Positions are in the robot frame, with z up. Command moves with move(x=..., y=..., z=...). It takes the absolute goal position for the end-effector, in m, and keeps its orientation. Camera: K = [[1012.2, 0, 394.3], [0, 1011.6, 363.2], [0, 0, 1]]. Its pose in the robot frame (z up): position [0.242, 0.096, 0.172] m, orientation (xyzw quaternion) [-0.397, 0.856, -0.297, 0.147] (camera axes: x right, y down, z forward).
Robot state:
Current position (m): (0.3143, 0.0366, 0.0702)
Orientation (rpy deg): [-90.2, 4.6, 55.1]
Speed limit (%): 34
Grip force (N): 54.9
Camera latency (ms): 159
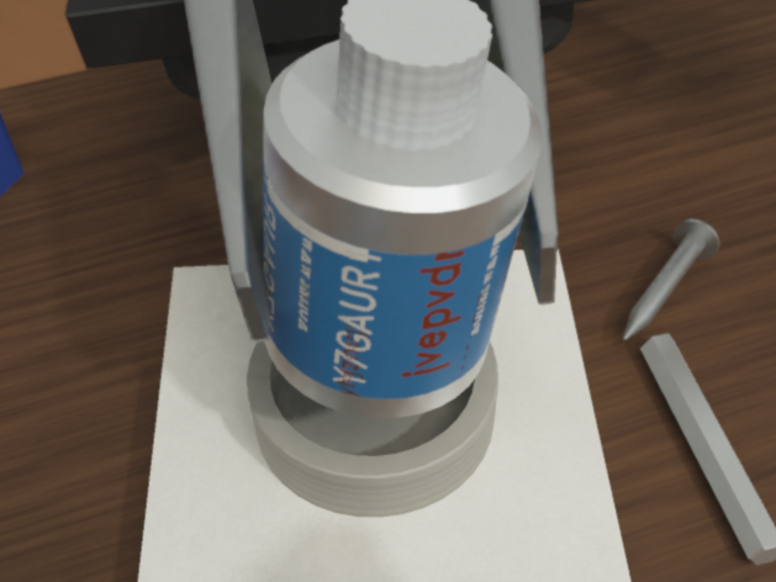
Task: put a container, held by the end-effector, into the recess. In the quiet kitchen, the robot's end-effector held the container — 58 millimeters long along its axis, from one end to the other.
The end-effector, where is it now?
(0.3143, 0.0366, 0.0702)
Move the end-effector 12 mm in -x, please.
move(x=0.3023, y=0.0366, z=0.0702)
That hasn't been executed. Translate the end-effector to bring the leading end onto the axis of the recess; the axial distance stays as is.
move(x=0.3218, y=0.0320, z=0.0702)
